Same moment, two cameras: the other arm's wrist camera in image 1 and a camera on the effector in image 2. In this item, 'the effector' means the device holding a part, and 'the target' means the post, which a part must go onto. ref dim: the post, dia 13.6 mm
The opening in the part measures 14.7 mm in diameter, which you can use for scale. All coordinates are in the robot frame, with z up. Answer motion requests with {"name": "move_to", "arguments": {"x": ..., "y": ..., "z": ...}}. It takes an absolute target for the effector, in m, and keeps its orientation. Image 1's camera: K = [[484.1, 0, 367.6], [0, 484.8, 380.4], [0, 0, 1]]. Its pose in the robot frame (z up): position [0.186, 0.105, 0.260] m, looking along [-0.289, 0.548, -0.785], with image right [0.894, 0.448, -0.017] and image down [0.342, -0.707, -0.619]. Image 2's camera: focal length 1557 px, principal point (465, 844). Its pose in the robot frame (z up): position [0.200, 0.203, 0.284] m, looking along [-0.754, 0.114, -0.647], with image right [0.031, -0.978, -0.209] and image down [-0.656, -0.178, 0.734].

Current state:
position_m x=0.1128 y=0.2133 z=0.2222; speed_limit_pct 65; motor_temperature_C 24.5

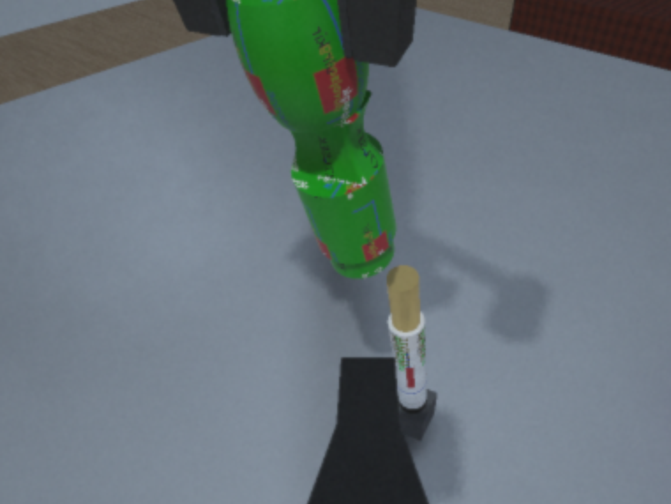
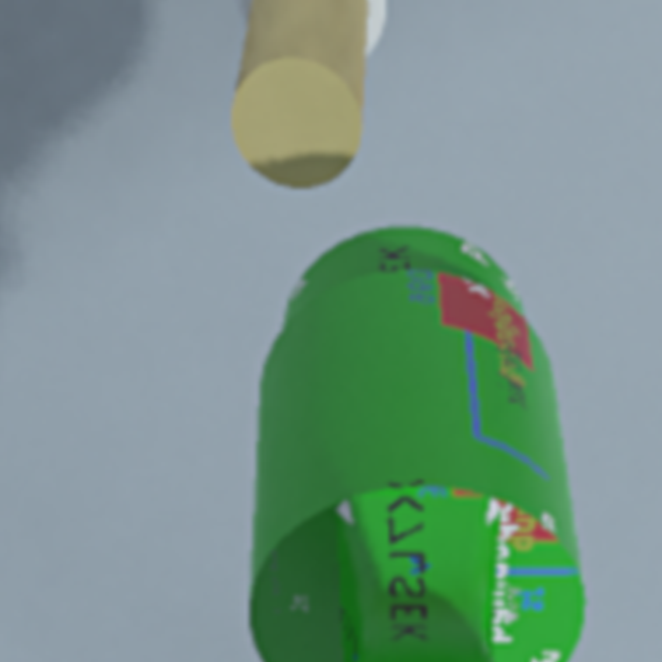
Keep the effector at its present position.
{"name": "move_to", "arguments": {"x": 0.1128, "y": 0.2133, "z": 0.2222}}

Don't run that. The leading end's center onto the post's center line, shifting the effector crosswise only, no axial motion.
{"name": "move_to", "arguments": {"x": 0.1225, "y": 0.2245, "z": 0.2248}}
